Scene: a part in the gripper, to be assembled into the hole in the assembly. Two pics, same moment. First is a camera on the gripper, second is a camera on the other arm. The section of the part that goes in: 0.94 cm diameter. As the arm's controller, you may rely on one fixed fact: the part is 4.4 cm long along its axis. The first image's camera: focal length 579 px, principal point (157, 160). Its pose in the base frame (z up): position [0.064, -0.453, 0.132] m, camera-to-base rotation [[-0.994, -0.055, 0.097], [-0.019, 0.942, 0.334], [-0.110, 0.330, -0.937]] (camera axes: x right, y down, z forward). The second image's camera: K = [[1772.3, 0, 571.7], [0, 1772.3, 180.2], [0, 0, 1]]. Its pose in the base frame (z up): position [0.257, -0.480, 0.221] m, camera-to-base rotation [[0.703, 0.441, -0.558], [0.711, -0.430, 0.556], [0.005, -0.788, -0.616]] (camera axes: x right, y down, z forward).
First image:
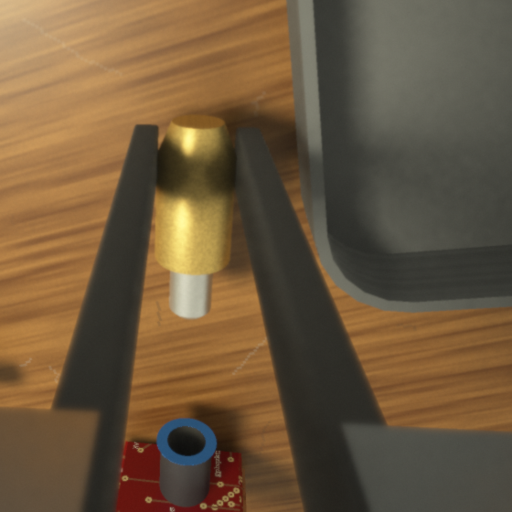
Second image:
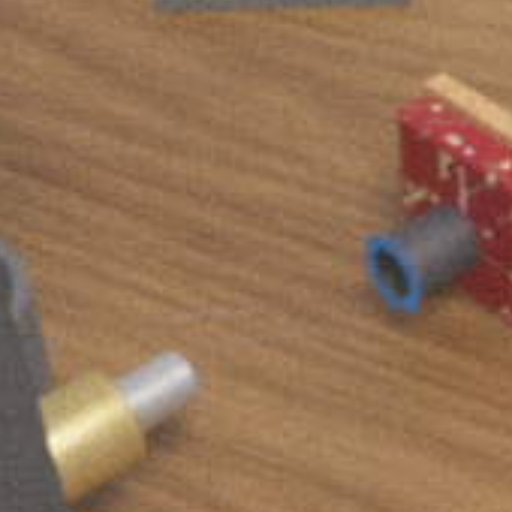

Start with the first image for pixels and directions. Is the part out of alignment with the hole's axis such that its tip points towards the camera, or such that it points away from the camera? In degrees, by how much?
0°
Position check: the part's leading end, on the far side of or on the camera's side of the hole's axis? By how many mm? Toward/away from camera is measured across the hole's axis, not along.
Camera's side, 5.2 mm
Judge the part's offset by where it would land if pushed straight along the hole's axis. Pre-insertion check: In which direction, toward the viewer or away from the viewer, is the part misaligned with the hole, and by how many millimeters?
Toward the viewer, 5.2 mm
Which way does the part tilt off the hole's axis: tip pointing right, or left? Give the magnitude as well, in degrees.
0°
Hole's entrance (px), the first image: (186, 440)
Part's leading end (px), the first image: (189, 310)
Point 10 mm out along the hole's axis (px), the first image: (187, 409)
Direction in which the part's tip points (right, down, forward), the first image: [-0.02, 0.94, 0.33]
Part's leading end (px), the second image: (189, 371)
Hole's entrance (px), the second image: (391, 273)
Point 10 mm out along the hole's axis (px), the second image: (347, 300)
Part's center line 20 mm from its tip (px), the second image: (82, 435)
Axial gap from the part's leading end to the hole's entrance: 42.6 mm
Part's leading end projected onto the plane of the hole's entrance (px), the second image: (391, 252)
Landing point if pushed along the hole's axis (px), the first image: (183, 457)
